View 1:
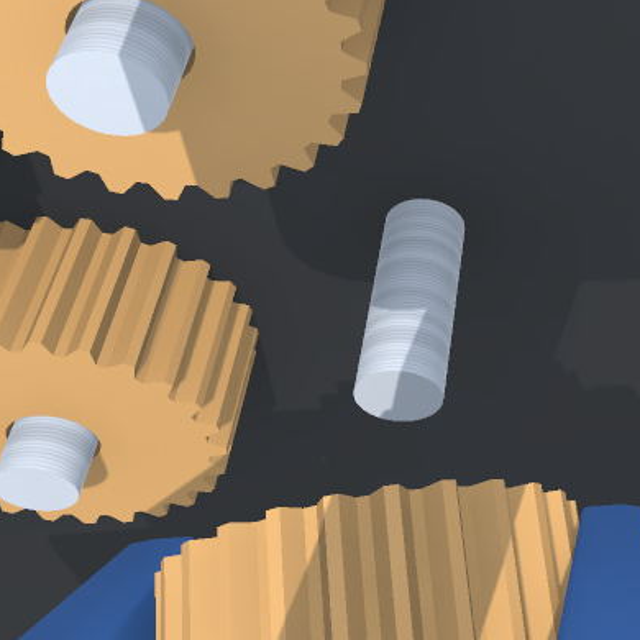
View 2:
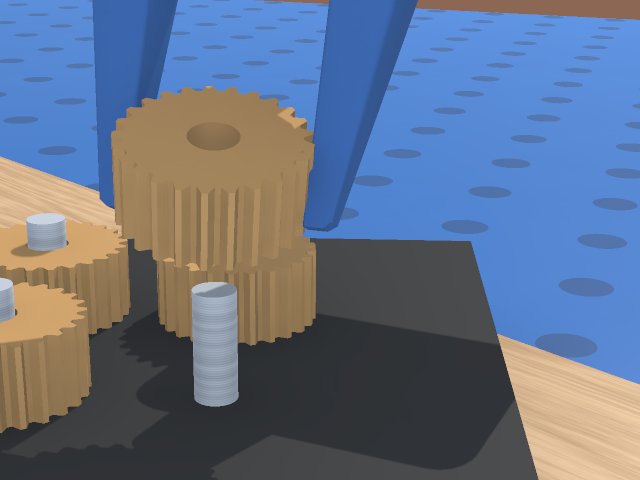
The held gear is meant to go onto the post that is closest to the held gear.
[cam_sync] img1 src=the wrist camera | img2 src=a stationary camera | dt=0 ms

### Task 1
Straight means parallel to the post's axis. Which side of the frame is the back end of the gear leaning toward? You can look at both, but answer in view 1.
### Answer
Right
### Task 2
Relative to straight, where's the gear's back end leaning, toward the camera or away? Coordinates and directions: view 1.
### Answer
It's leaning away from the camera.
